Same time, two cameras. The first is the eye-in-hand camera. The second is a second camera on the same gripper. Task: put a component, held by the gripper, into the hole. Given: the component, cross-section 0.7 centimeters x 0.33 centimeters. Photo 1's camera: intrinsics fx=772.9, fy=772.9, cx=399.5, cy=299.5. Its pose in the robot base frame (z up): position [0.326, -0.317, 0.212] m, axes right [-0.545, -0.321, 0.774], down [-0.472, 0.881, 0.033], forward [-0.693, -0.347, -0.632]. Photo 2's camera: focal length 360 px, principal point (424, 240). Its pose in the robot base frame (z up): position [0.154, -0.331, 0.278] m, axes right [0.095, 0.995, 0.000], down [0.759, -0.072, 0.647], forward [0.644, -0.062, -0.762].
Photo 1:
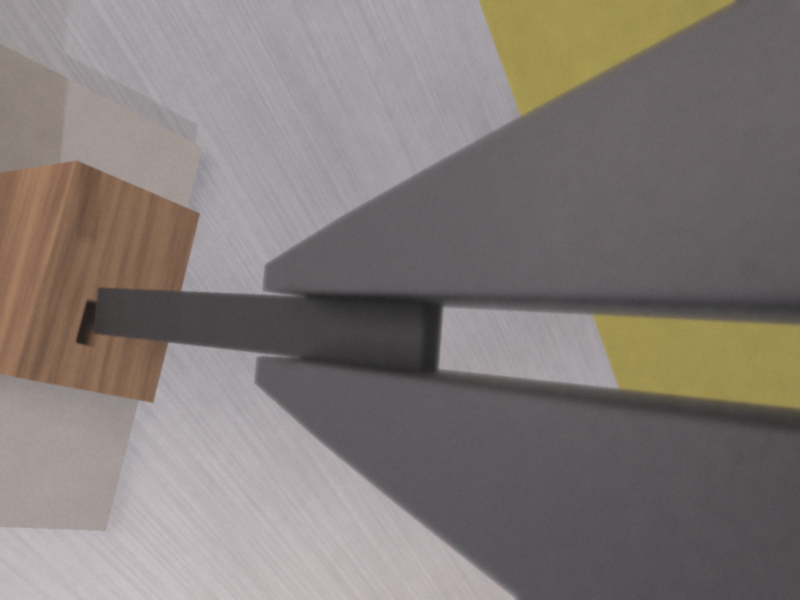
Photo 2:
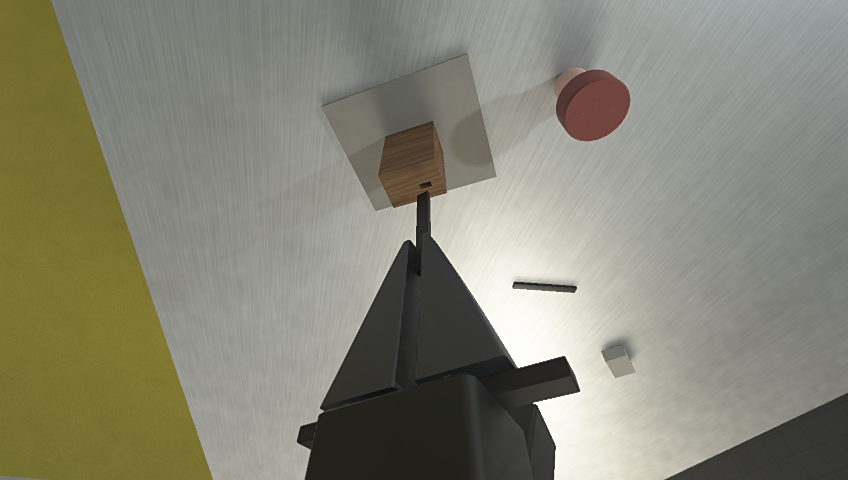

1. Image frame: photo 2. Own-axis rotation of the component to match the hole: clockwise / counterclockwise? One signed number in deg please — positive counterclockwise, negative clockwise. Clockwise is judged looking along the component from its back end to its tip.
-10

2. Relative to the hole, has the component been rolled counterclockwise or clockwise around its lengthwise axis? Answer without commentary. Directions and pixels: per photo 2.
counterclockwise

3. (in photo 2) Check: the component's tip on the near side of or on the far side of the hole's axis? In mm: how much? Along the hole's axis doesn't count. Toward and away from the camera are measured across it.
far side, 2.4 mm

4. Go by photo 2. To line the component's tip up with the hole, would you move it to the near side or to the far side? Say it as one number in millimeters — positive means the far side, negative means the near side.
-2.4
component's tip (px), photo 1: (105, 311)
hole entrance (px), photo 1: (91, 323)
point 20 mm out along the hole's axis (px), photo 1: (164, 330)
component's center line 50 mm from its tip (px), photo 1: (344, 330)
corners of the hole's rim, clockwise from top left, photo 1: (87, 298), (107, 303), (95, 347), (75, 342)
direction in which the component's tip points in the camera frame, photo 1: [-0.77, -0.03, 0.63]
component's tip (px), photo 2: (423, 194)
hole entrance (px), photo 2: (425, 185)
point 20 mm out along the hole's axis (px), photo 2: (425, 204)
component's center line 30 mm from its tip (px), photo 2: (423, 227)
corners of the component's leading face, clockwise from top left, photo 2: (416, 195), (427, 190), (430, 194), (419, 199)
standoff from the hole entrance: 6.6 mm
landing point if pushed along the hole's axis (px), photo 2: (423, 188)
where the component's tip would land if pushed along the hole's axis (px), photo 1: (82, 309)
